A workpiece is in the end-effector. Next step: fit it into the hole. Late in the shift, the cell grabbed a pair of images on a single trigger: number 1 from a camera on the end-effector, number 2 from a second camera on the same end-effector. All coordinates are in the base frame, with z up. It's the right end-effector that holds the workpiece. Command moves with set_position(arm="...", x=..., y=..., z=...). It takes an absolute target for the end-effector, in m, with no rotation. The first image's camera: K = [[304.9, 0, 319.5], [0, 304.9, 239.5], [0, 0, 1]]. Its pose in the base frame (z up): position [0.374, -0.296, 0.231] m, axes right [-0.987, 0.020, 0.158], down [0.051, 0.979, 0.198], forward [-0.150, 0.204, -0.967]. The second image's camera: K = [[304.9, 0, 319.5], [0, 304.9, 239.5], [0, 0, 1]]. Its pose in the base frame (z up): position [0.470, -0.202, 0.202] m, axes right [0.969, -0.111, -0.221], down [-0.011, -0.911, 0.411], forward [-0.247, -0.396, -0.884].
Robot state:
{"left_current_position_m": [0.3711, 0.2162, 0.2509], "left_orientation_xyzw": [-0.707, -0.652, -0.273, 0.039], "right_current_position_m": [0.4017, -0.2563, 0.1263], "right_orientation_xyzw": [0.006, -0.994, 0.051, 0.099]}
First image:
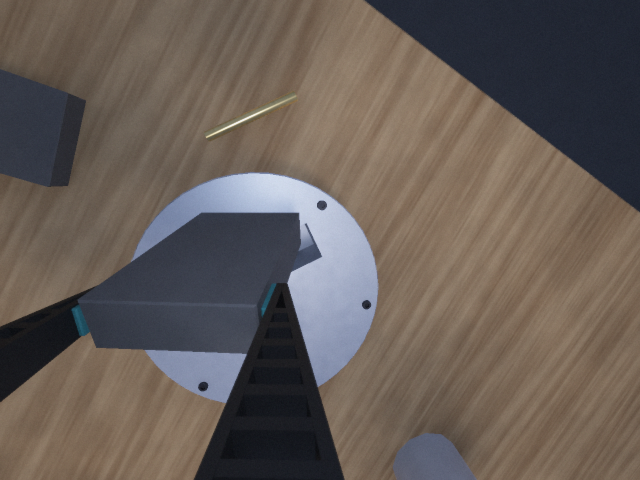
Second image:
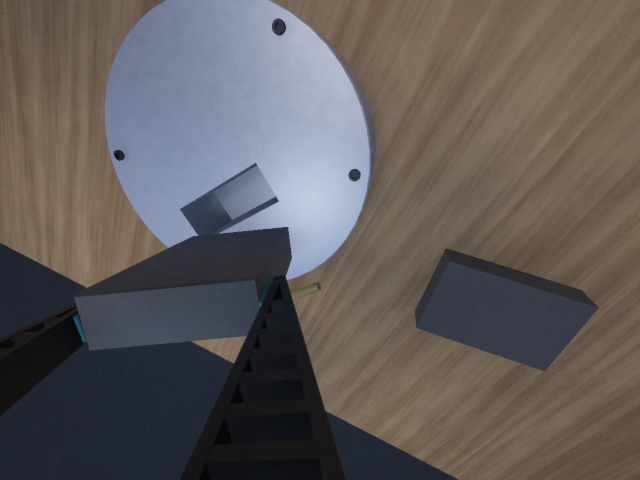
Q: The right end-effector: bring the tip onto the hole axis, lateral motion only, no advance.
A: set_position(arm="right", x=0.3930, y=-0.2342, z=0.1263)
